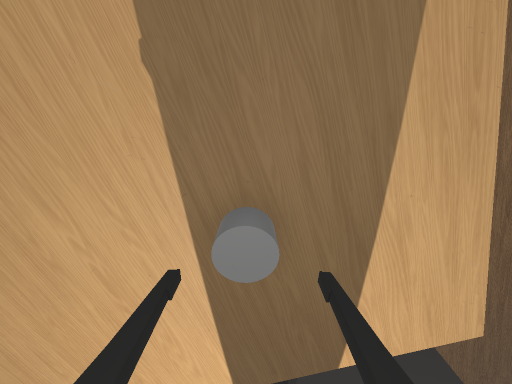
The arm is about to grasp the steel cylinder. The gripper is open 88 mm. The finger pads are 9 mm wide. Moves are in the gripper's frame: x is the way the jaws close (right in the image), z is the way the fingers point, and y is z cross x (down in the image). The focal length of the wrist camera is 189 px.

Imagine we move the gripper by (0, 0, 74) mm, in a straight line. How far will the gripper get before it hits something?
All the way

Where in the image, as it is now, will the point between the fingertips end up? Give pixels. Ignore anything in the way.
(251, 220)

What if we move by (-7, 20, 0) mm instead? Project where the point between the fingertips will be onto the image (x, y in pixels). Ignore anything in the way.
(239, 298)

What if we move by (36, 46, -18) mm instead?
(304, 355)
